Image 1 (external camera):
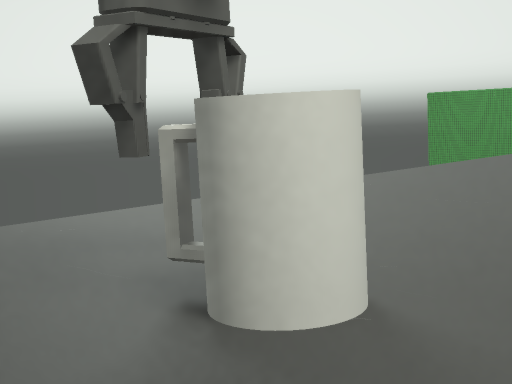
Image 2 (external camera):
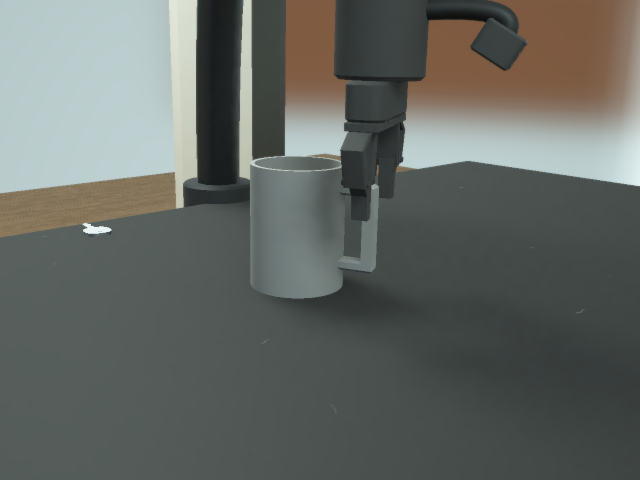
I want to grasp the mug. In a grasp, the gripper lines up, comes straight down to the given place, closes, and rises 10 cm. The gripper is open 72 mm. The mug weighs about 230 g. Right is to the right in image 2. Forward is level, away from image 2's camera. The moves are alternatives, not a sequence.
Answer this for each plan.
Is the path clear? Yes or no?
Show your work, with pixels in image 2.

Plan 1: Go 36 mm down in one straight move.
Path of the gripper's tip: [373, 207] to [371, 253]
Height above the table: 74 mm to 38 mm
Nothing is in the way.
Answer: Yes

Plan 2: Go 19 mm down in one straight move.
Path of the gripper's tip: [373, 207] to [372, 231]
Height above the table: 74 mm to 55 mm
Nothing is in the way.
Answer: Yes
